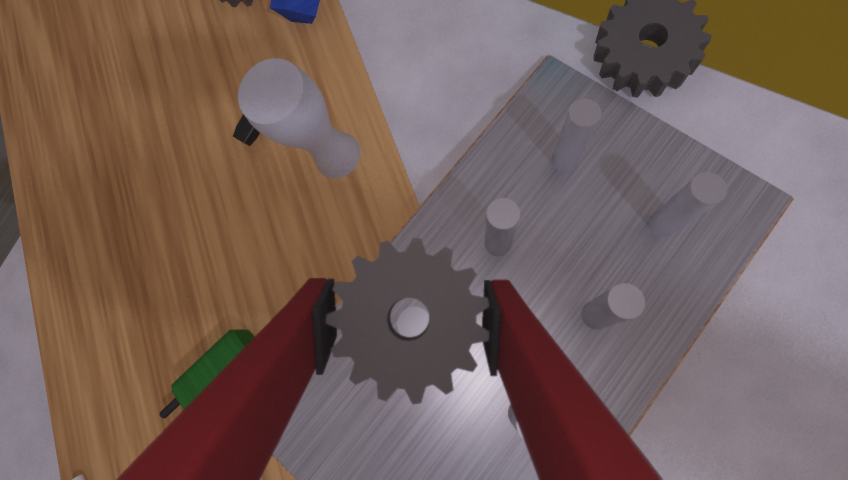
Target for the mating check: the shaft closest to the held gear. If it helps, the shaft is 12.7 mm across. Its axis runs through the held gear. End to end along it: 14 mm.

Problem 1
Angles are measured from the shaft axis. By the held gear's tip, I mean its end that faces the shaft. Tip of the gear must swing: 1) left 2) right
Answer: 2
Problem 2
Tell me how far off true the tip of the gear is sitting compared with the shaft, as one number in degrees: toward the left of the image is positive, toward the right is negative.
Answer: 6°
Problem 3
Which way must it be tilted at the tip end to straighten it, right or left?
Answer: right
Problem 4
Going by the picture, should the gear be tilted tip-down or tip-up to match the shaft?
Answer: tip-down
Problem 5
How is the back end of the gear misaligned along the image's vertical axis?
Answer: Tilted down
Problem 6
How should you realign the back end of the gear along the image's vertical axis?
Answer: Tilt it up
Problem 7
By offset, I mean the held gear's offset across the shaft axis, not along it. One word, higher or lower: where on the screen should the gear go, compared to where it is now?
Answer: lower
